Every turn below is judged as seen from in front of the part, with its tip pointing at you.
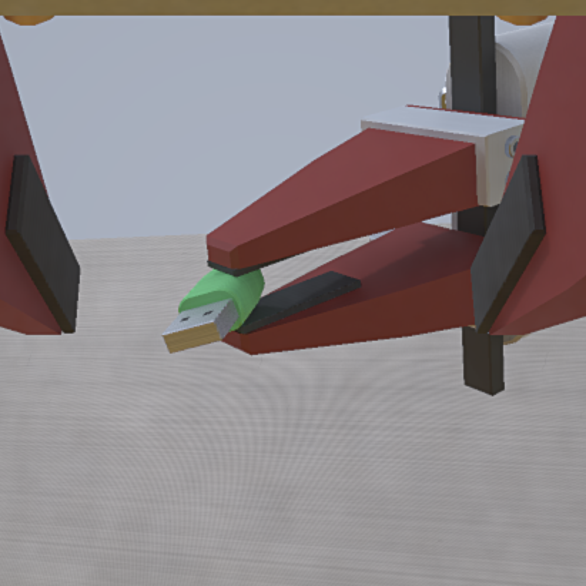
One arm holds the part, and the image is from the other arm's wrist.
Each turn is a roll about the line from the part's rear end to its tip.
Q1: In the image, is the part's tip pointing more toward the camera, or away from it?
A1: toward
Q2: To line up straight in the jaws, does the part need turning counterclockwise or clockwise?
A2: clockwise
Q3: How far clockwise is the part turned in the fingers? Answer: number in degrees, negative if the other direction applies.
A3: -15
